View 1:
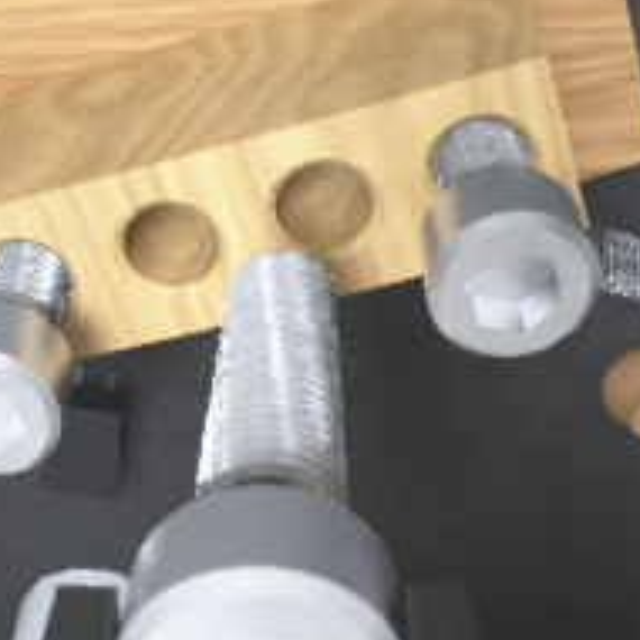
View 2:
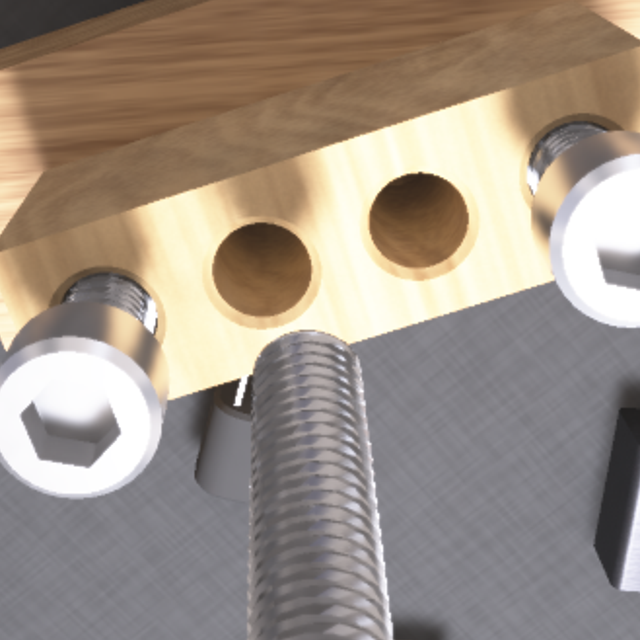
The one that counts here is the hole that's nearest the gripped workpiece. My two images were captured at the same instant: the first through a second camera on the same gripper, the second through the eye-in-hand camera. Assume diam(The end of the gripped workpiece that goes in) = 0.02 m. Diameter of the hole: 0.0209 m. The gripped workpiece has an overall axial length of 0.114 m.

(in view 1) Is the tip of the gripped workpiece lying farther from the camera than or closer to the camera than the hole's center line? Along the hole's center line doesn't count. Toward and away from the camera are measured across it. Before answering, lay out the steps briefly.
View 1: tip at (281, 297), hole at (324, 211)
View 2: tip at (306, 373), hole at (261, 273)
Let g be the gap along the axis, d the offset away from view 1's camera, and s the offset to the right in view 1
s ≈ -8.3 mm
In view 1 it looks 15.4 mm out along the axis: 0.49 g + 0.87 d + 0.03 s = 15.4
In view 2 it looks 17.4 mm out along the axis: 0.33 g - 0.94 d + 0.07 s = 17.4
Solving: g = 40.6 mm, d = -4.9 mm
=> closer
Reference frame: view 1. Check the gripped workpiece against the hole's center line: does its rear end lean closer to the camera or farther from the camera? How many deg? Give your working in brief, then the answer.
If it were straight, the gripped workpiece would be seen about 33° from end-on
It's seen about 22° from end-on
Its rear end leans 33 - 22 = 11° closer to the camera, so its tip points farther from the camera
=> closer, 11°
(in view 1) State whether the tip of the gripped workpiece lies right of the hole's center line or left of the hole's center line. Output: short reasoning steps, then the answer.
Tip at (281, 297), hole at (324, 211)
Gap along the axis ≈ 40.2 mm
Pushed straight in, it lands at (284, 191)
Its miss has a component of 39.9 px left
Scale that way ≈ 4.83 px/mm
Offset = 39.9 / 4.83 = 8.3 mm
=> left
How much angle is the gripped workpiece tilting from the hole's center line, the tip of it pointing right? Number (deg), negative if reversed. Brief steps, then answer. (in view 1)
Tip at (281, 297)
50 mm back along its center line: (274, 423)
If it were straight, that would be at (277, 477)
The difference has a component of 1.6 px left
At about 6.8 px/mm, that's 1.6 / 6.8 = 0.2 mm
Its rear end leans asin(0.2 / 50) = 0° that way
=> 0
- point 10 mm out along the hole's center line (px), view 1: (325, 235)
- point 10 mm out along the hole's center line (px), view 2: (261, 290)
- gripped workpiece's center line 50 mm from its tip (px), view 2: (316, 575)
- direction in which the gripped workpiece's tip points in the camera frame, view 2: [-0.04, -0.48, 0.88]
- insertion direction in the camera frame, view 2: [-0.04, -0.30, 0.95]
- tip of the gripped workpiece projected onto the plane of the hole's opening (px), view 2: (302, 294)
